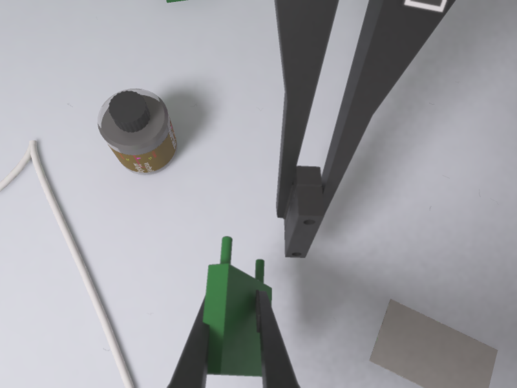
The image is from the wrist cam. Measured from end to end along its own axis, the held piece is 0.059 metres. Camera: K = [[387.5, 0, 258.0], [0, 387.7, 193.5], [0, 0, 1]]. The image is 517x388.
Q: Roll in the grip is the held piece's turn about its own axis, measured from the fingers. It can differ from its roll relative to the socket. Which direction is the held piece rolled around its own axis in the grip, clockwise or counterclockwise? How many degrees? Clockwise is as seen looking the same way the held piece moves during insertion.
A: counterclockwise, 26°
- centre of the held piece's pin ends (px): (245, 249)
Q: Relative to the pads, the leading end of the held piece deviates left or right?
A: right
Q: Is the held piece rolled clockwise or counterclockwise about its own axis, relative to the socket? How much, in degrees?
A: counterclockwise, 26°
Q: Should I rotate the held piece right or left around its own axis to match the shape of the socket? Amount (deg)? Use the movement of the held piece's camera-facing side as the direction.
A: right, 26°
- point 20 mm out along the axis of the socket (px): (304, 279)
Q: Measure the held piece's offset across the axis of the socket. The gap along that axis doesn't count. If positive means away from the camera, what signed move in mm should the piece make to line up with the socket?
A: -9 mm
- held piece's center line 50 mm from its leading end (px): (239, 353)
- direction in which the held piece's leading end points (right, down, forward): [0.04, -0.90, 0.43]
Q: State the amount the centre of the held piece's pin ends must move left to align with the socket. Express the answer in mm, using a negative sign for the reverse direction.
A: -29
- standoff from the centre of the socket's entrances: 2 mm
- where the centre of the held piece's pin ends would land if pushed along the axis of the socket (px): (245, 246)
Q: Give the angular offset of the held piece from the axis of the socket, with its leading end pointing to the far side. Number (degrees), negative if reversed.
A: -4
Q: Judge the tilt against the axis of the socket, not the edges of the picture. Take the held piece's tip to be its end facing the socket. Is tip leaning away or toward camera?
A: toward
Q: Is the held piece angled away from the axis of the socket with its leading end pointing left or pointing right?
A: right
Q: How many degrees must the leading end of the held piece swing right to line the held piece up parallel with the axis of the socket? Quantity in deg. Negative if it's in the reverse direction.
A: -2
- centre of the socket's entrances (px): (302, 239)
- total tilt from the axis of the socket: 5°
